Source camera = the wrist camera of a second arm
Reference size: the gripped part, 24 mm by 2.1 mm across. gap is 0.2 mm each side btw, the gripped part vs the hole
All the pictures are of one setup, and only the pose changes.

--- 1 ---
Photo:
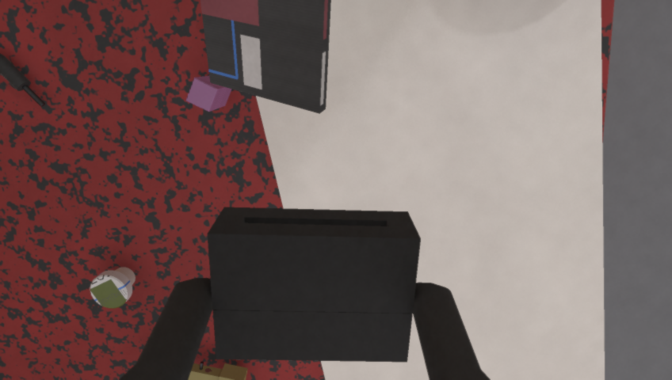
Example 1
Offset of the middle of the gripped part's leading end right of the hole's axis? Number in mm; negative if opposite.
-8.7
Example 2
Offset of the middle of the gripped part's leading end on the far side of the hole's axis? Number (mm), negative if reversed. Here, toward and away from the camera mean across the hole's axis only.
14.8
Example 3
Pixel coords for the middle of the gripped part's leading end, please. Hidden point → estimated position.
(265, 96)
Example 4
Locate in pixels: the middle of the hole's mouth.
(315, 221)
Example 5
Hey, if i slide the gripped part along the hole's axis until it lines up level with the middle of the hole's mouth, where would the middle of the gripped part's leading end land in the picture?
(267, 192)
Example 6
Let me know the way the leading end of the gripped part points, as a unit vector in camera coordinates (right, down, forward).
[-0.06, 0.81, 0.59]

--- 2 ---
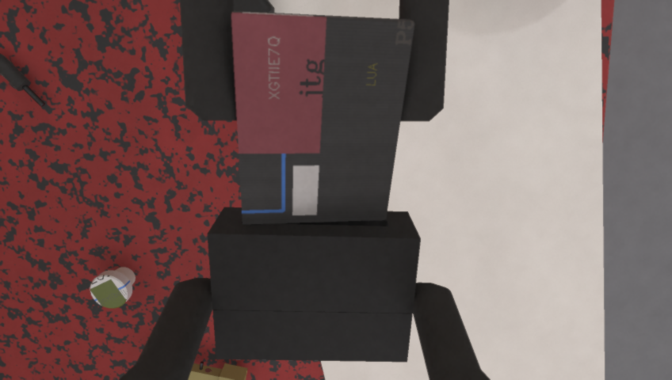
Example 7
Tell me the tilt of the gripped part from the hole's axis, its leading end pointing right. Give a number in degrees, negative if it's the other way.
-1.4
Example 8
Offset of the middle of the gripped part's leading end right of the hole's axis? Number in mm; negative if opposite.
0.0
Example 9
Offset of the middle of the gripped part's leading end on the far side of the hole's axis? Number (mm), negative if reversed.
0.1
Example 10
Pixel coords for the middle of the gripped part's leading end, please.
(315, 219)
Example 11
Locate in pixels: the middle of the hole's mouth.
(315, 221)
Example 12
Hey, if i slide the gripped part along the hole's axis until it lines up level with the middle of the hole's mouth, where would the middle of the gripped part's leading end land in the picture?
(315, 221)
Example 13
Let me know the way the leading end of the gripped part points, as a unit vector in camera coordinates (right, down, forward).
[-0.06, 0.87, 0.49]

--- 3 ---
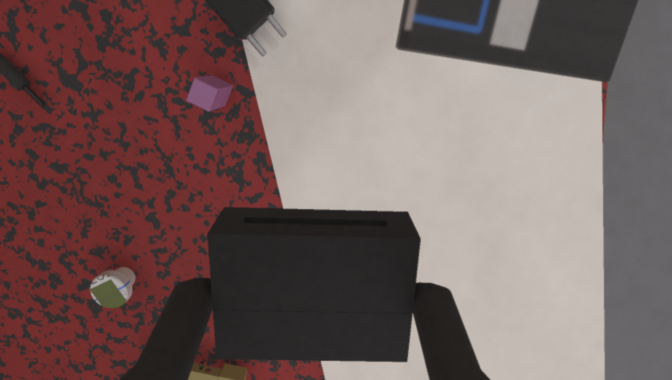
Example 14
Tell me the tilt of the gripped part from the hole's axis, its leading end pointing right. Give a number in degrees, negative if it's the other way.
-6.5
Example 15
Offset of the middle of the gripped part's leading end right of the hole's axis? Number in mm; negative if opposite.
22.1
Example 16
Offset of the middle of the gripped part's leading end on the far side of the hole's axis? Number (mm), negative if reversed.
-21.0
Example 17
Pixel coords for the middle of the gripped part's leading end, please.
(511, 67)
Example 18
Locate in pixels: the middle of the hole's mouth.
(315, 221)
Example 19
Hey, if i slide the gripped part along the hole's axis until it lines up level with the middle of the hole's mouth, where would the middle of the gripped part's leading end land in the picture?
(471, 308)
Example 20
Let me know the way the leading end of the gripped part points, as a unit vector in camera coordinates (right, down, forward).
[-0.15, 0.93, 0.33]

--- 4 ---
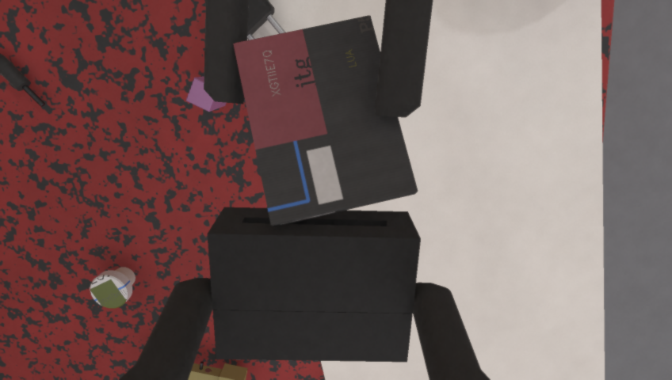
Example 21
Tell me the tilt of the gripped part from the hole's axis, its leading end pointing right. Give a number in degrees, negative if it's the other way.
14.8
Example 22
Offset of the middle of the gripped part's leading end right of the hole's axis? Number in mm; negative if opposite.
4.8
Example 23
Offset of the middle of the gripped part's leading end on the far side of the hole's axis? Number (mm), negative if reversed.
-2.3
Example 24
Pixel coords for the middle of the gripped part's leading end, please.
(345, 209)
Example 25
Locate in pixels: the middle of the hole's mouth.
(315, 221)
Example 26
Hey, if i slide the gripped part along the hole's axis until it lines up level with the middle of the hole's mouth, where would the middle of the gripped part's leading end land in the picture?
(344, 228)
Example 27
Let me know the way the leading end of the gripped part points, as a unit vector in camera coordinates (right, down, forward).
[0.23, 0.96, -0.17]
